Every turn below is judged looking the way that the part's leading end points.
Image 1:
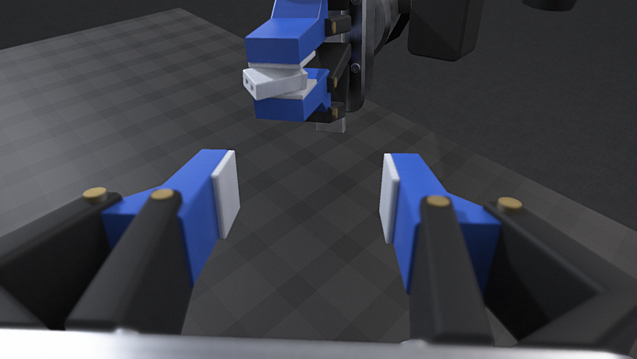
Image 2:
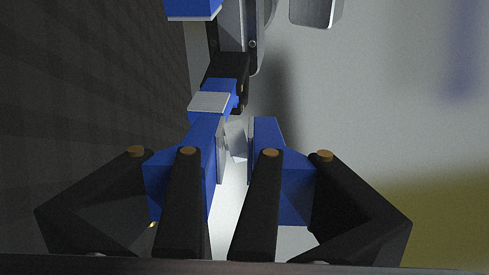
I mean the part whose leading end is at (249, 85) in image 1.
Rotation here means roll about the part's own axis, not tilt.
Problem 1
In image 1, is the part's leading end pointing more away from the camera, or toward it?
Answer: Toward

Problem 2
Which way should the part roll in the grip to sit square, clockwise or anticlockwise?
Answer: Clockwise

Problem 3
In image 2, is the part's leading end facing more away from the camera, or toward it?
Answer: Away
